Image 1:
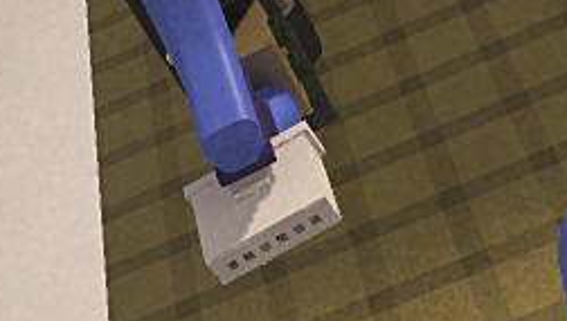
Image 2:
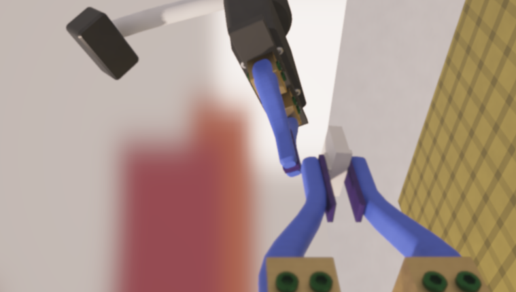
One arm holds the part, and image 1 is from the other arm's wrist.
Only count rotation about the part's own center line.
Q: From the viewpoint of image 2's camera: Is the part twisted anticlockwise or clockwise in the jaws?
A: clockwise
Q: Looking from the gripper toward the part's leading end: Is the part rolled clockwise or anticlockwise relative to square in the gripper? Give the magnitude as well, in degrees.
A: 4.5° clockwise
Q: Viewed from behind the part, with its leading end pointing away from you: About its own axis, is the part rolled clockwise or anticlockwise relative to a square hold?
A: clockwise
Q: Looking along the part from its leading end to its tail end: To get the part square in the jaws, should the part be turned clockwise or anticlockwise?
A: clockwise
